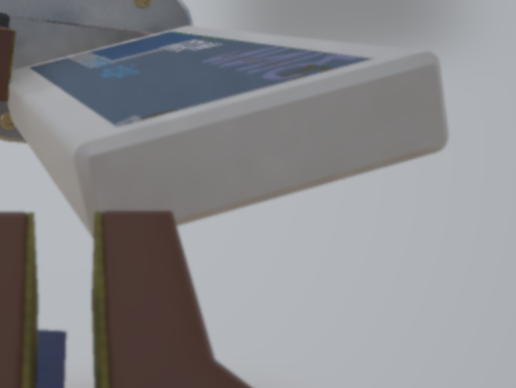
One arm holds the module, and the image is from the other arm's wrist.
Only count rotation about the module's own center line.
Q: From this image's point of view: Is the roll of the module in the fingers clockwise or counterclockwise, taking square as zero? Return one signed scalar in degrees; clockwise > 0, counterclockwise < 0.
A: -20
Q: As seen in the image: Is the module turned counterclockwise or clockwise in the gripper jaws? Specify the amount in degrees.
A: counterclockwise, 20°
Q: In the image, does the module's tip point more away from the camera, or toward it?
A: toward
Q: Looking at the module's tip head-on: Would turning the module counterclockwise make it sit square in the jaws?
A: no
